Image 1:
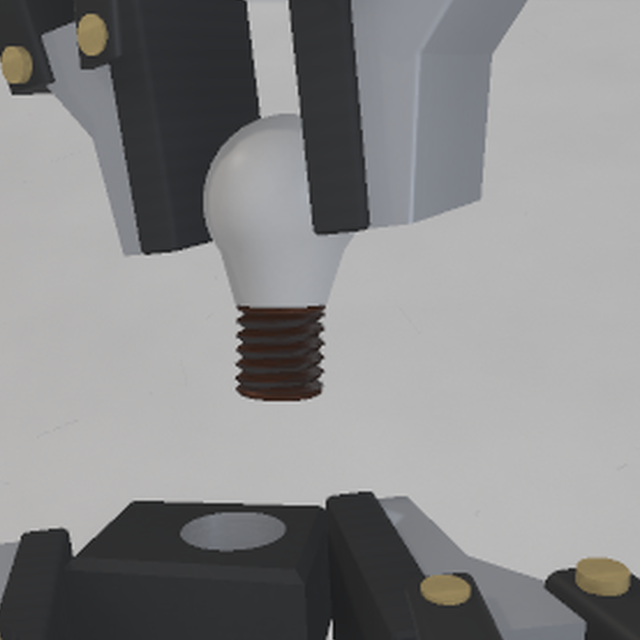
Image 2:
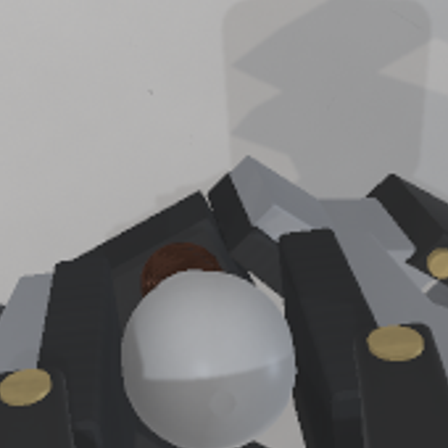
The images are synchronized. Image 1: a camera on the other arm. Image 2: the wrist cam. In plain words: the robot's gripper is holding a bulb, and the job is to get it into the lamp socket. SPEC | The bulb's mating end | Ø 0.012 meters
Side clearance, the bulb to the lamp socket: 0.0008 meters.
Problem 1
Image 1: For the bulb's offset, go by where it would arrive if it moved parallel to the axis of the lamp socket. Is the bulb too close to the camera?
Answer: No.

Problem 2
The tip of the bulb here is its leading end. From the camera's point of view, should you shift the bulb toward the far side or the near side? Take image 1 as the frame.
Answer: The near side

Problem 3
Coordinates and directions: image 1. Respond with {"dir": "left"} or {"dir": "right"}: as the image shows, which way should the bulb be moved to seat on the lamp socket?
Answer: {"dir": "left"}

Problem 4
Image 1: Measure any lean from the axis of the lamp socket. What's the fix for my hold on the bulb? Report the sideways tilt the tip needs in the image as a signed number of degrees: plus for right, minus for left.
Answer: 4°

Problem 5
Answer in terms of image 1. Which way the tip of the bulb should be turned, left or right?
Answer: It should be turned to the right.

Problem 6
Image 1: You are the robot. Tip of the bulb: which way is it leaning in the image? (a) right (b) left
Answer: b
